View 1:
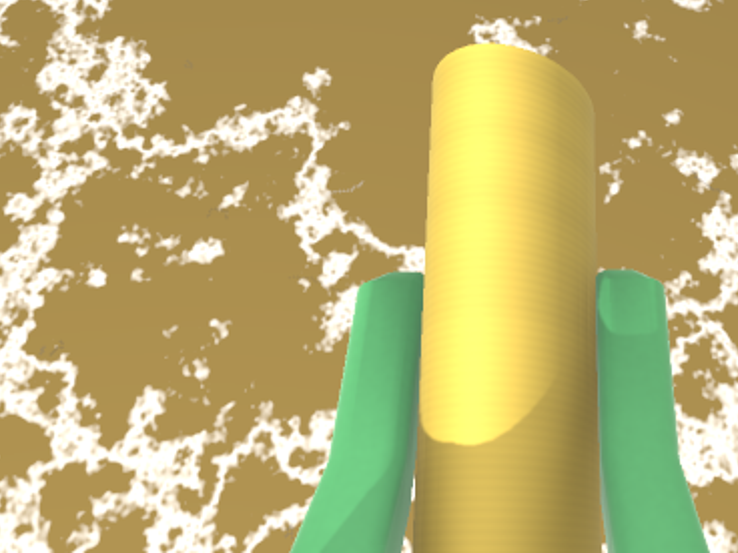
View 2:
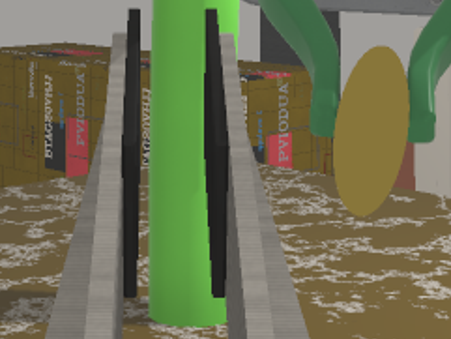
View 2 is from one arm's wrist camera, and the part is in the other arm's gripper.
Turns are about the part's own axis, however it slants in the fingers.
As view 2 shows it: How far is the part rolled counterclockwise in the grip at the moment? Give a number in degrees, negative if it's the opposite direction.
-6.6
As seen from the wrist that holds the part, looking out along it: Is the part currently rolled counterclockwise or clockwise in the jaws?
Counterclockwise
